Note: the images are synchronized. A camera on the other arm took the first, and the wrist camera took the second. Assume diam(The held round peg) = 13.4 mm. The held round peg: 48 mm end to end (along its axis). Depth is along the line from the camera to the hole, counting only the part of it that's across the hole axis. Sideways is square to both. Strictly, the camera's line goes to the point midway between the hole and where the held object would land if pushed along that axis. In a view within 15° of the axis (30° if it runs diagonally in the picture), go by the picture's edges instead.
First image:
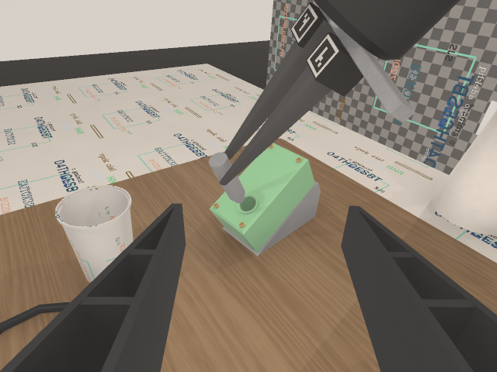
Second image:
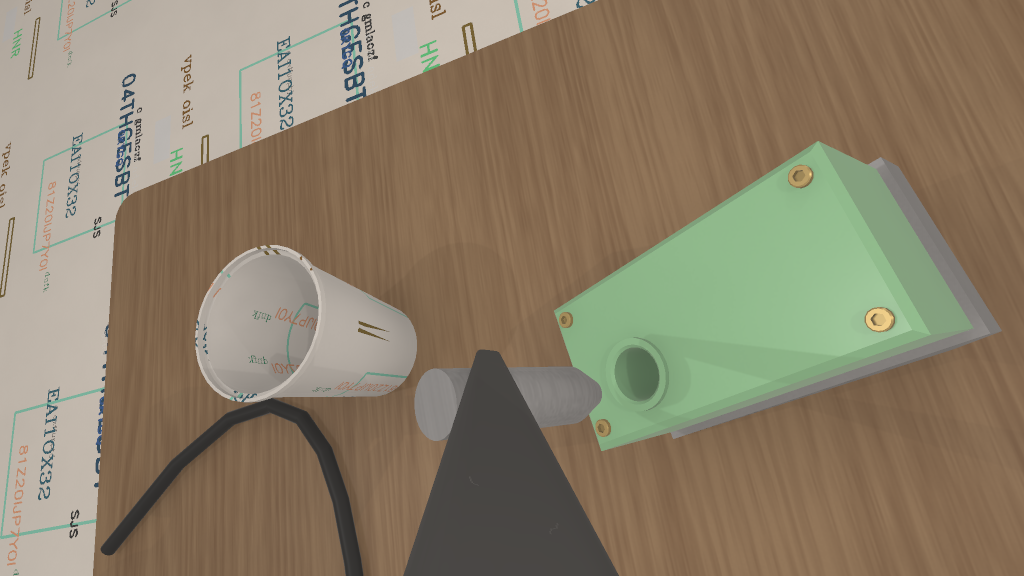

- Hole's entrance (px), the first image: (247, 203)
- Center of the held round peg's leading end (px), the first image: (240, 199)
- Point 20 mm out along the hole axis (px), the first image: (239, 190)
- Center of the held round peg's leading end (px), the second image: (591, 393)
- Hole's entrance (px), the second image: (634, 374)
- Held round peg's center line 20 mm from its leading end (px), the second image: (535, 397)
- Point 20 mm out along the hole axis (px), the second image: (582, 381)
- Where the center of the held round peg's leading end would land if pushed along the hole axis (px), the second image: (625, 387)
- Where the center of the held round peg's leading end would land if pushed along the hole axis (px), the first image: (245, 208)
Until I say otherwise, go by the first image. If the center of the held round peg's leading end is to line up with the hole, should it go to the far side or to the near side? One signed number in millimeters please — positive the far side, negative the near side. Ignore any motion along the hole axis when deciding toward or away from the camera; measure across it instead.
+3.4
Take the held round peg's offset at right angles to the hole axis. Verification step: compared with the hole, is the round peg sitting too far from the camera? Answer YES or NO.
NO
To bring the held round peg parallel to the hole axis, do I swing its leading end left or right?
Right
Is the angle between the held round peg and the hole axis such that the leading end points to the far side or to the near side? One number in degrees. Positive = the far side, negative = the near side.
-4
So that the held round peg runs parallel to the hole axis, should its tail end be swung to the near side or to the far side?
Near side
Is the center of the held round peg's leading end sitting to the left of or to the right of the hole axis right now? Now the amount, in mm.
3.3 mm left
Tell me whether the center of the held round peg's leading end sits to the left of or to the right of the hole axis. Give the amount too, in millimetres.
3.3 mm left
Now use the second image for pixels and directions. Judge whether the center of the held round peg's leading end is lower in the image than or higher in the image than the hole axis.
Lower
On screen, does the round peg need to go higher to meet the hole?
Yes
